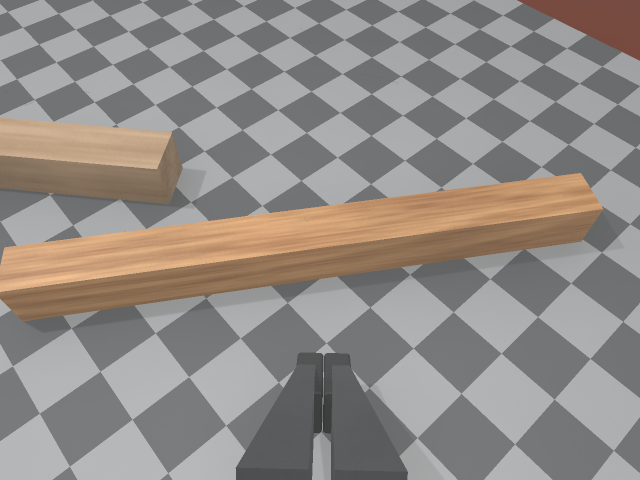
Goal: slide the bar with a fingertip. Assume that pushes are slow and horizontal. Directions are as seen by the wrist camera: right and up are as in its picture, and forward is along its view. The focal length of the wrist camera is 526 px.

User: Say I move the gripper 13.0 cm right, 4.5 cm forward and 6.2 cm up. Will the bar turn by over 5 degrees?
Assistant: No

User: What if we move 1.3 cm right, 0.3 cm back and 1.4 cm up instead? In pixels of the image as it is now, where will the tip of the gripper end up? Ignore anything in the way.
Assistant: [362, 329]

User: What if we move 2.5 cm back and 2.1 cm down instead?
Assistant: [324, 468]
